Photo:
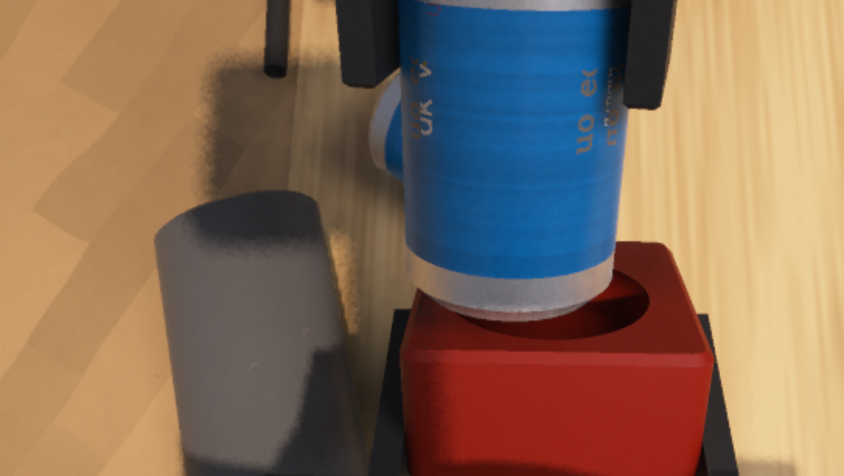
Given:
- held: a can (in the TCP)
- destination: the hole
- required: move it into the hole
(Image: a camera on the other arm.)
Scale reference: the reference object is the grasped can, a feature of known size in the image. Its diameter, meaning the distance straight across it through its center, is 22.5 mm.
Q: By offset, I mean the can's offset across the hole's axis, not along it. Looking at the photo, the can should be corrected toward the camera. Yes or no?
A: No
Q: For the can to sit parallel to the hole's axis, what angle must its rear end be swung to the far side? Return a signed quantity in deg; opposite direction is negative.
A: +0.4
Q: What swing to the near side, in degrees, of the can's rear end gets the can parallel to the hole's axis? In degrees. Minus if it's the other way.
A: -0.4
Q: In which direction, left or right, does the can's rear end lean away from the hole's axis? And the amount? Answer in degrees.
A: 1.2° right
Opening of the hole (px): (548, 294)
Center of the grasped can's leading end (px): (508, 284)
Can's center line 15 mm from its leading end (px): (513, 149)
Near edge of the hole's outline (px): (549, 339)
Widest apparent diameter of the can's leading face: 166 px
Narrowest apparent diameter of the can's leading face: 67 px
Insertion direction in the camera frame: [-0.01, 0.86, 0.50]
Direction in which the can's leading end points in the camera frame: [-0.03, 0.86, 0.51]
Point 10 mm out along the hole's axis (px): (551, 212)
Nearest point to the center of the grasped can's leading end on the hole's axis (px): (549, 267)
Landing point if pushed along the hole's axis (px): (508, 312)
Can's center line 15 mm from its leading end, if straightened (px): (510, 148)
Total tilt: 1.3°
